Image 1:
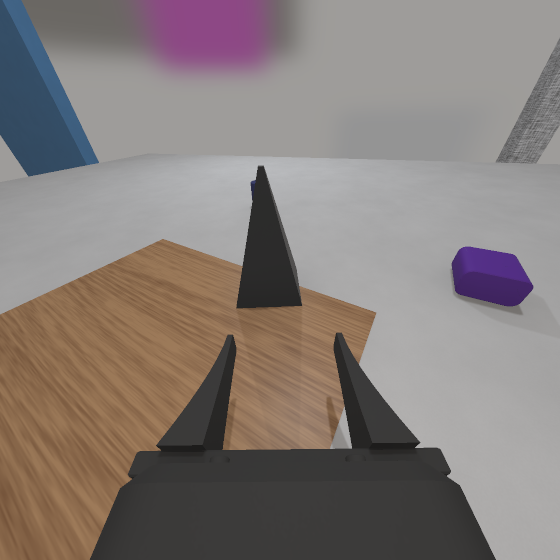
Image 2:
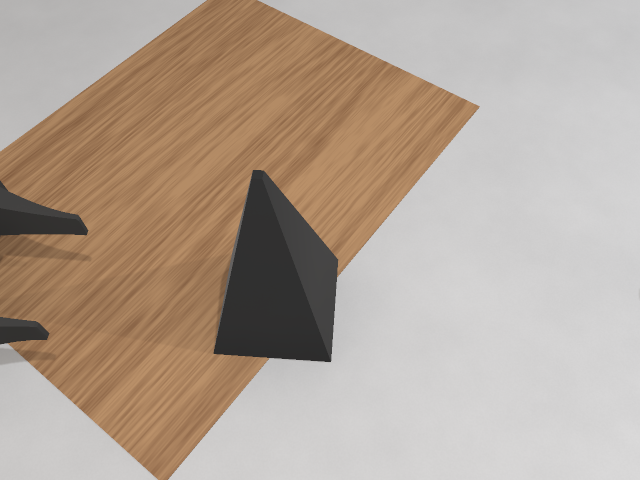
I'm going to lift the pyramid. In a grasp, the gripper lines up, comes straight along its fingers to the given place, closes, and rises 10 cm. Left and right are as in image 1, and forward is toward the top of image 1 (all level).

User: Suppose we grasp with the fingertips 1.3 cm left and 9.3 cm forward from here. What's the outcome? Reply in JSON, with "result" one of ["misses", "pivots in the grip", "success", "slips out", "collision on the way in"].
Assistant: {"result": "success"}
